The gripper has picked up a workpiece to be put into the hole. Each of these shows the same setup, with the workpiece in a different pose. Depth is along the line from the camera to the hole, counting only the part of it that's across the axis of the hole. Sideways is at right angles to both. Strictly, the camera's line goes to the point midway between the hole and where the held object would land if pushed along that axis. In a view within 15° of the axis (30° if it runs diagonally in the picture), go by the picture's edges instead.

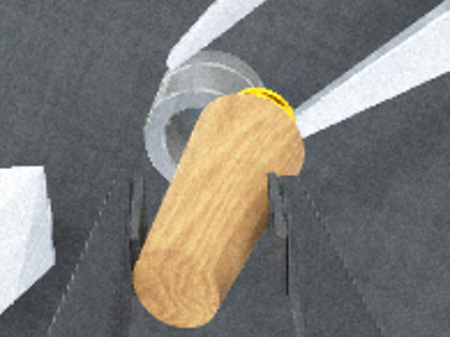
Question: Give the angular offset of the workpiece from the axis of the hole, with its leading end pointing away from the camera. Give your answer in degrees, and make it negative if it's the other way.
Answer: -2
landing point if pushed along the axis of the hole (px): (262, 113)

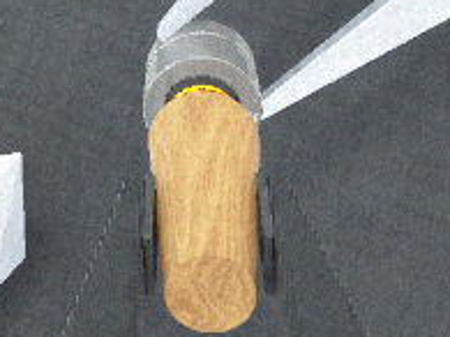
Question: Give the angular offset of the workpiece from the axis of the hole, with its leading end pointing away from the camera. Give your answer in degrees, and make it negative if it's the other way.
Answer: 0
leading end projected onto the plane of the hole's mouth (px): (202, 111)

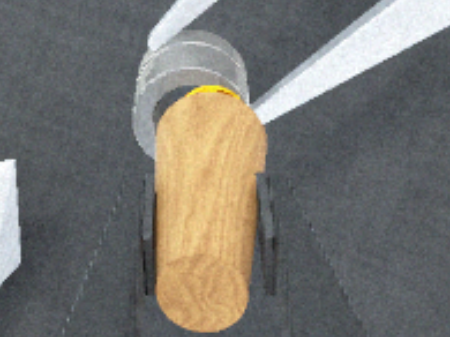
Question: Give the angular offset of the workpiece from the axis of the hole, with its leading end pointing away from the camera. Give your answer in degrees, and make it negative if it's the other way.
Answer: 0
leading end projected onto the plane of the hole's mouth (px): (212, 113)

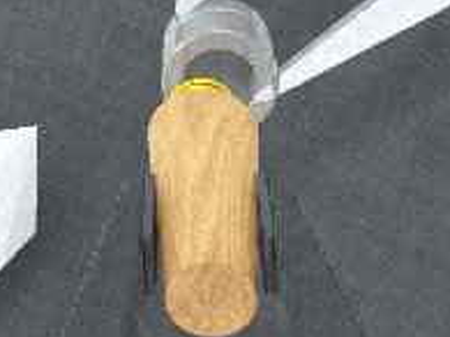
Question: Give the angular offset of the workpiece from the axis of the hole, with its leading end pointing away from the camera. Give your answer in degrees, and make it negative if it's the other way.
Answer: -3
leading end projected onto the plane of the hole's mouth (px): (201, 93)

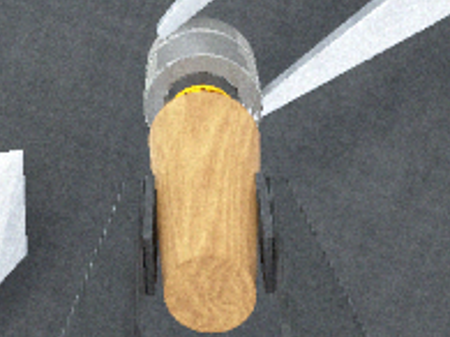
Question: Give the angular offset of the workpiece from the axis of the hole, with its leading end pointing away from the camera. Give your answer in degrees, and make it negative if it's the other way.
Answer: 0
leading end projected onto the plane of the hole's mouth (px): (202, 108)

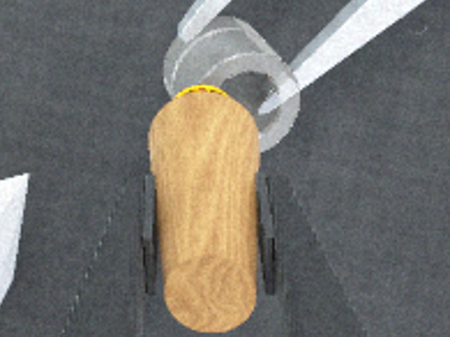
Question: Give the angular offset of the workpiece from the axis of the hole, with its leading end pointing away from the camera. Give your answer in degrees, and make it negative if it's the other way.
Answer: 10
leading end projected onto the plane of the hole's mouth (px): (199, 110)
